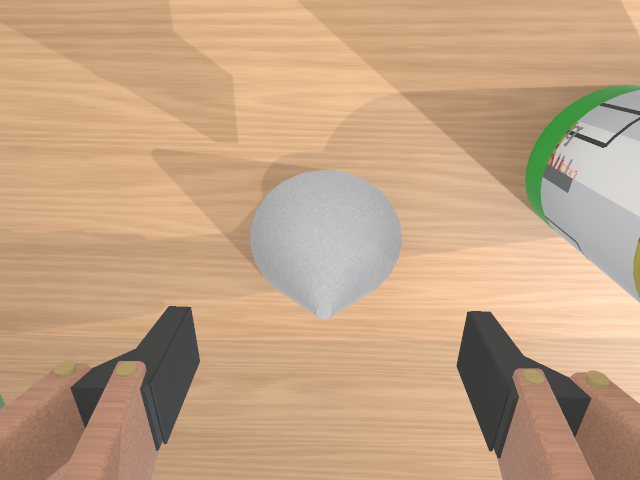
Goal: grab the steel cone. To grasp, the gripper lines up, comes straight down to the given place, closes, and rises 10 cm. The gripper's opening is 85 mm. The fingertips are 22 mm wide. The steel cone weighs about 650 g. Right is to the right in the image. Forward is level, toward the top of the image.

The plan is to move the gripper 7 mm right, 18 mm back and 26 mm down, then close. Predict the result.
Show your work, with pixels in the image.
Open fingertips: (239, 329) and (454, 332)
Their height above the table: 46 mm
Way in: clear.
The fingers overlap it by 6 mm from their tips.
They meet a corner or a slope.
That's too steep for friction to hold.
Answer: It slips out as the fingers close.

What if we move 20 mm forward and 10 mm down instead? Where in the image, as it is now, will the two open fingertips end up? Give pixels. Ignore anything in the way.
(196, 266) and (461, 270)

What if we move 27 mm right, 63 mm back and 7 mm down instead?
(287, 447) and (499, 452)

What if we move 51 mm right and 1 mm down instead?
(352, 335) and (621, 340)

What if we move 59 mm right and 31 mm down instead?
(369, 284) and (590, 287)

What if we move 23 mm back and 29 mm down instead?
(224, 334) and (432, 337)

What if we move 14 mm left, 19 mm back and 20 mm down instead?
(182, 338) and (402, 342)

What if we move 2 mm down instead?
(197, 331) and (460, 336)

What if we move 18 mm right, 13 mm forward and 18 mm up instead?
(234, 338) and (555, 344)
